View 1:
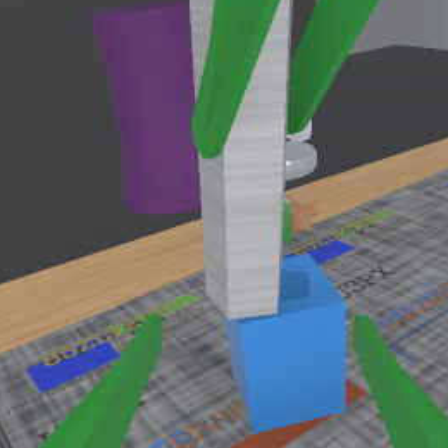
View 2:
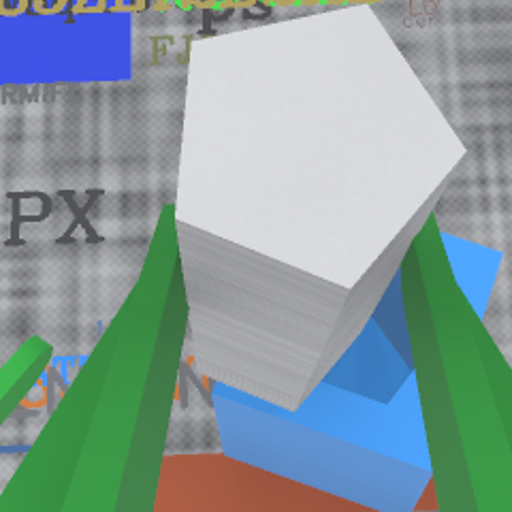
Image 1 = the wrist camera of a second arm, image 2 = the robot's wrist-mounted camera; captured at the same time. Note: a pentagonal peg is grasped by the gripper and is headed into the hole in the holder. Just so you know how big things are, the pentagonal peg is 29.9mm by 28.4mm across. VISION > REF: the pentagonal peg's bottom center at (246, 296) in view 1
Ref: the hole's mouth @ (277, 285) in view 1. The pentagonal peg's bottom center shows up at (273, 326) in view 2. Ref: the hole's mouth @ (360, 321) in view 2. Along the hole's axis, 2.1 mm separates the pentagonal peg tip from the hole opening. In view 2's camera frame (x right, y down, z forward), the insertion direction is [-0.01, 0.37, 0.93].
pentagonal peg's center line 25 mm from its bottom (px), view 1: (246, 240)
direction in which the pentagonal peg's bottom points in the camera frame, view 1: [-0.01, 0.79, 0.61]
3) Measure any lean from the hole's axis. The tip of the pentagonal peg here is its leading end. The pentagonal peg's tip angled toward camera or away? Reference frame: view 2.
away
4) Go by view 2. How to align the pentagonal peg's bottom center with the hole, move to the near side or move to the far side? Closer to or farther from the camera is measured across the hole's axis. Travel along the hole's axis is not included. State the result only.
far side
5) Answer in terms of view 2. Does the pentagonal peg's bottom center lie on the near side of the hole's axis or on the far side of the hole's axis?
near side
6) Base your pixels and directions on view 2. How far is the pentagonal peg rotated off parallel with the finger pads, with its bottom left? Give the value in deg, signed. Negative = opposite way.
2.8
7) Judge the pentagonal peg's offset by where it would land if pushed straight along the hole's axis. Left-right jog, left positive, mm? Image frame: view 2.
-16 mm
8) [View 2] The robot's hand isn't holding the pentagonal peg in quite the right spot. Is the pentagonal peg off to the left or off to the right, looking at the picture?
It's off to the left.
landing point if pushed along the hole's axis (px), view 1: (246, 301)
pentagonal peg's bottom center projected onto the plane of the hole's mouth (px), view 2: (273, 329)
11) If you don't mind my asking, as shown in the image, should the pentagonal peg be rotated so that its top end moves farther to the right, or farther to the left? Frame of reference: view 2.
Its top end should move 2.8° farther to the left.
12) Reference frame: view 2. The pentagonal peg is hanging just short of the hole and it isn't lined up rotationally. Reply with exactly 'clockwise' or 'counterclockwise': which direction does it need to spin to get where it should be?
counterclockwise
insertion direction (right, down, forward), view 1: [0.09, 0.83, 0.54]
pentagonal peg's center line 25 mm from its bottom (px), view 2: (278, 301)
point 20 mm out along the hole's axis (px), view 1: (273, 241)
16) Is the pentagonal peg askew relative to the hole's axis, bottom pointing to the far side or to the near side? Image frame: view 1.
far side
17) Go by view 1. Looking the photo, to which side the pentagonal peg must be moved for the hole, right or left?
Right
